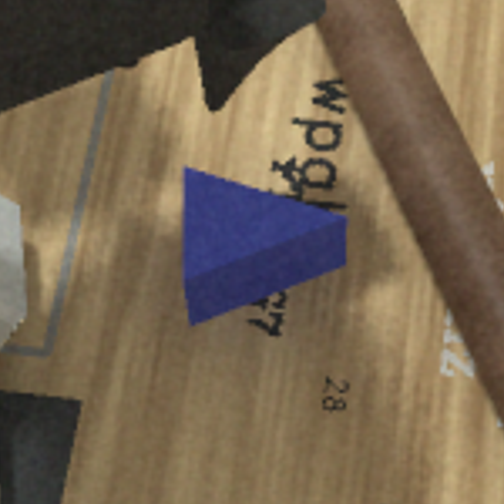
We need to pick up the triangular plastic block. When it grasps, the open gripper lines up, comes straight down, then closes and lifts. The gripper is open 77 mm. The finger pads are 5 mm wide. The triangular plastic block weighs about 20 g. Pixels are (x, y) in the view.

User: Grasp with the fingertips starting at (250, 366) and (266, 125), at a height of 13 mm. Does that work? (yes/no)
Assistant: yes
